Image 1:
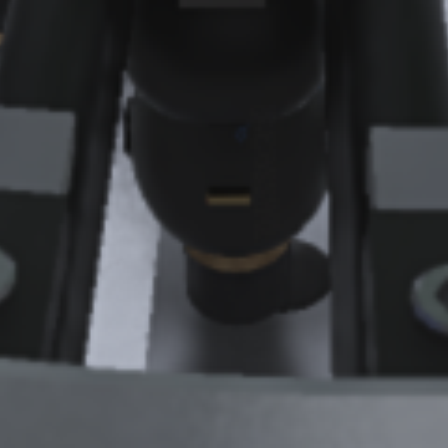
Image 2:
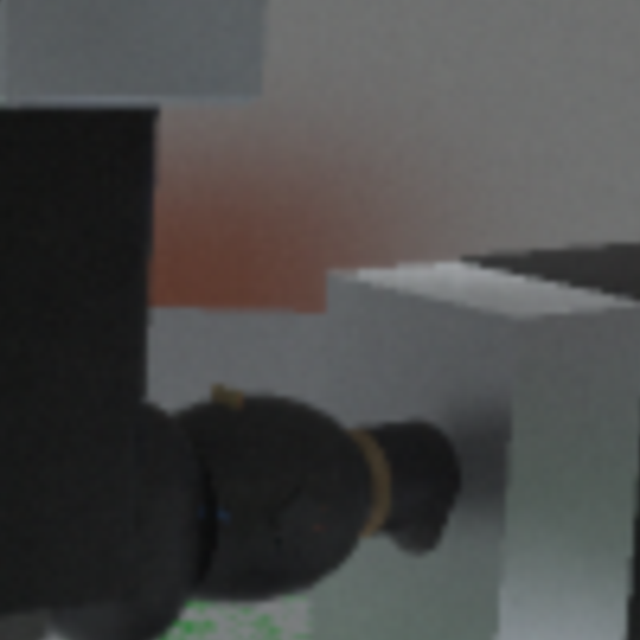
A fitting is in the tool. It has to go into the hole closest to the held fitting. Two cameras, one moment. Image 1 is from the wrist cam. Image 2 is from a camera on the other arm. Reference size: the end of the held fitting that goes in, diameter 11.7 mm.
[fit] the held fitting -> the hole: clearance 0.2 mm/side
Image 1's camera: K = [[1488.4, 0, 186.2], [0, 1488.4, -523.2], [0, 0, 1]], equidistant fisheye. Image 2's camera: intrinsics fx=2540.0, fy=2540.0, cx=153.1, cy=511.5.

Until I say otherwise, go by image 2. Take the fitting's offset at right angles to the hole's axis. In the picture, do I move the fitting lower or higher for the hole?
Move it lower in the picture.
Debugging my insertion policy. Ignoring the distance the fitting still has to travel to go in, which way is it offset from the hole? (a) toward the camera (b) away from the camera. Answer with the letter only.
a
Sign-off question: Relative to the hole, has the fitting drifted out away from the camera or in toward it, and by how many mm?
In toward the camera, 6.2 mm
